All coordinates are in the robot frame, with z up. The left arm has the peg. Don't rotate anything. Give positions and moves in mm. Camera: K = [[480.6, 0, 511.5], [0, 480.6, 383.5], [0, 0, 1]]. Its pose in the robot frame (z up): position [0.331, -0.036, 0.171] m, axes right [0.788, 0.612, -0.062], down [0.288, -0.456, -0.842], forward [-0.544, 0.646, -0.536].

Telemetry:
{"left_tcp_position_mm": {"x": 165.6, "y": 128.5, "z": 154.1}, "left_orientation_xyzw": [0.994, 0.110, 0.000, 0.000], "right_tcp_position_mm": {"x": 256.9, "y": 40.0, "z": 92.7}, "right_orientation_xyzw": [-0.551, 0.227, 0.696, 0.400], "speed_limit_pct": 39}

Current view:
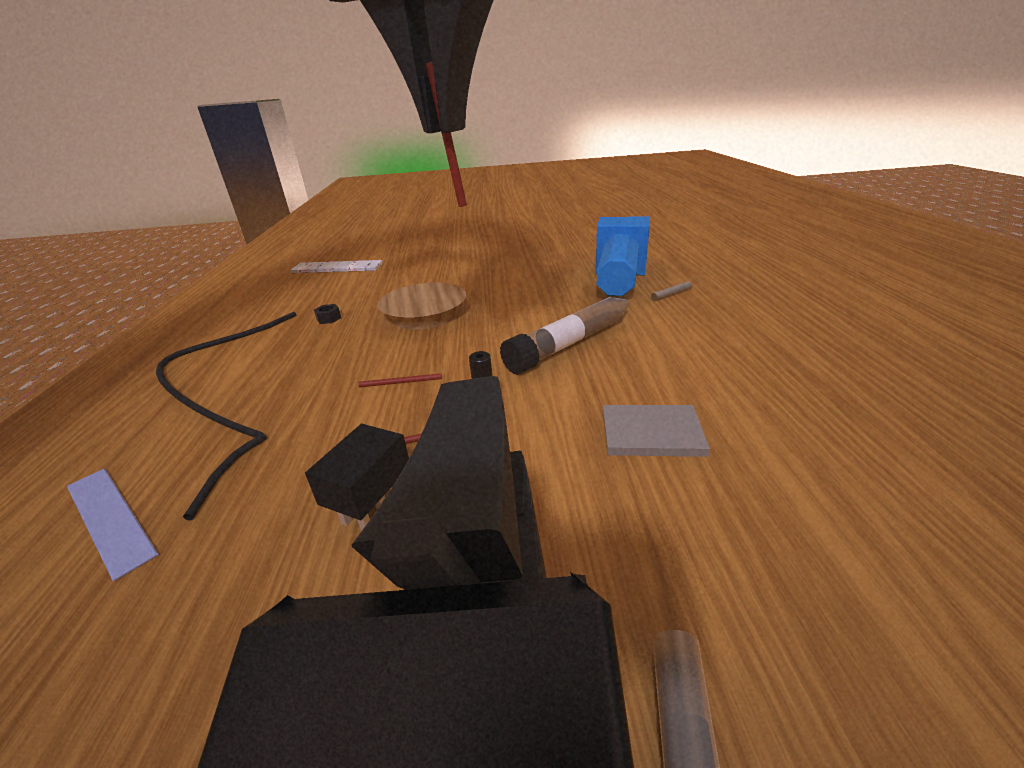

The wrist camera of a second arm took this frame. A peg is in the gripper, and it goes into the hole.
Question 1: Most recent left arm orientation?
[0.994, 0.110, 0.000, 0.000]
